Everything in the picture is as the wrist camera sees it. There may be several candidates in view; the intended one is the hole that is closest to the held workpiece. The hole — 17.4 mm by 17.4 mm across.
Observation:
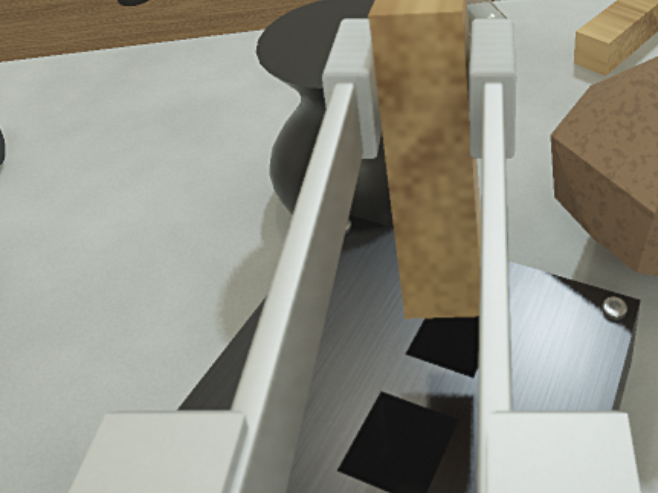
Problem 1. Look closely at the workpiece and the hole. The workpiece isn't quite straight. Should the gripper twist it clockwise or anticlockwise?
clockwise
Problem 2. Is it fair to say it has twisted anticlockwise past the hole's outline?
Yes
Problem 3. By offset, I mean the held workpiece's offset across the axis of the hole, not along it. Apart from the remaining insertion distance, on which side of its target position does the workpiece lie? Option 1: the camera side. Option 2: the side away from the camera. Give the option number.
1
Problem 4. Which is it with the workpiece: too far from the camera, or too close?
Too close to the camera, 5.8 mm.
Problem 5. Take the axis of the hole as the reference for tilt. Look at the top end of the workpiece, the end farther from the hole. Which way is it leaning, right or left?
Left
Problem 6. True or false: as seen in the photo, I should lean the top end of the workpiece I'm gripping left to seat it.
False
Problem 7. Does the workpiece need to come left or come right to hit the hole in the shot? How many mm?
Right, 1.2 mm
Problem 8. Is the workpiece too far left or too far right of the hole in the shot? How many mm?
Left, 1.2 mm
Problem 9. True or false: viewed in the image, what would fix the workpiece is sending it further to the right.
True
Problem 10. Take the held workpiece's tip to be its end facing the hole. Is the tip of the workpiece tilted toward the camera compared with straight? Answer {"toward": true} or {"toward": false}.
{"toward": true}
